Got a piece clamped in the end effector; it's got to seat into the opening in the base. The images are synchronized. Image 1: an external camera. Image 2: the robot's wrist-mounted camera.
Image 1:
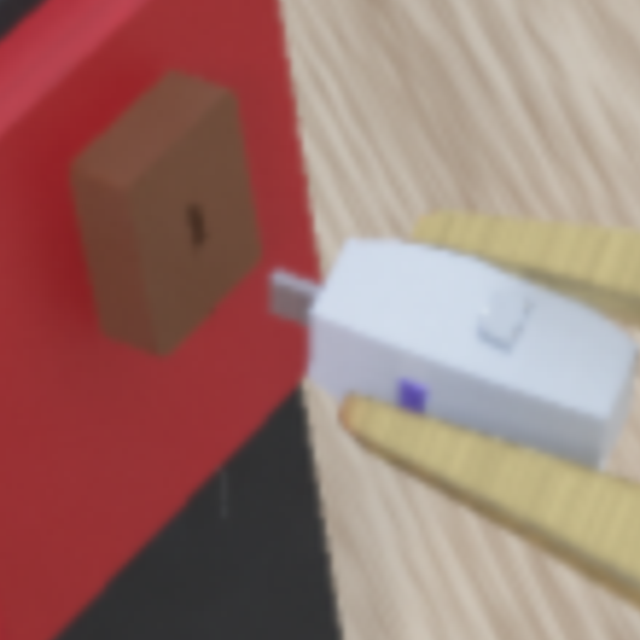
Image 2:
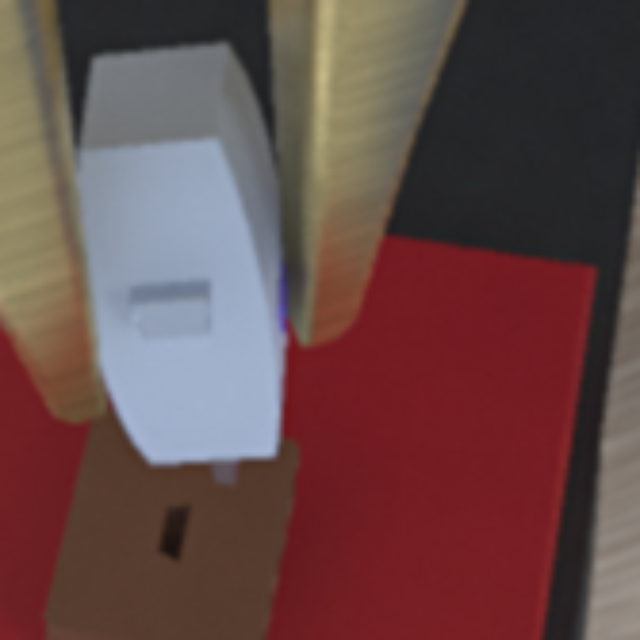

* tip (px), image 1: (272, 289)
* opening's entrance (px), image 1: (196, 225)
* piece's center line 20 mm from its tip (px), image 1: (497, 370)
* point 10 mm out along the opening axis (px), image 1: (294, 262)
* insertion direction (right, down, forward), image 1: [-0.87, -0.38, 0.32]
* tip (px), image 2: (227, 463)
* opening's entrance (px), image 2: (173, 531)
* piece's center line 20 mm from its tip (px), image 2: (182, 238)
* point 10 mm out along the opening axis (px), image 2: (175, 459)
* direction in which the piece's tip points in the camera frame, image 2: [0.20, 0.63, 0.75]
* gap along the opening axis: 0.010 m
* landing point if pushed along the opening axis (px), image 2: (223, 536)
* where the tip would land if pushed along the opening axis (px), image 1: (173, 251)
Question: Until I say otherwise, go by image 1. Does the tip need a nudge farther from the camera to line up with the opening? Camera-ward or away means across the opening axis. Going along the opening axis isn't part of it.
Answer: yes
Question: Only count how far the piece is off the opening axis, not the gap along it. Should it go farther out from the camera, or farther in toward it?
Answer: Farther out from the camera, 2 mm.
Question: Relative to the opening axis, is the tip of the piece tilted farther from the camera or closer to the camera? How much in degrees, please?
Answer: 17 degrees closer
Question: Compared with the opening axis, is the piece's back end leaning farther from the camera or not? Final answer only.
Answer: yes
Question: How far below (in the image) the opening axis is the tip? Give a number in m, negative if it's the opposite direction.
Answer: 0.003
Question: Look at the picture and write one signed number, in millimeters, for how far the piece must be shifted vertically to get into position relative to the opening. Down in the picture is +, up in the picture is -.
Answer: -3 mm
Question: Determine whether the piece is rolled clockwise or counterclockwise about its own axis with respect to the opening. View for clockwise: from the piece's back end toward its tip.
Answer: counterclockwise
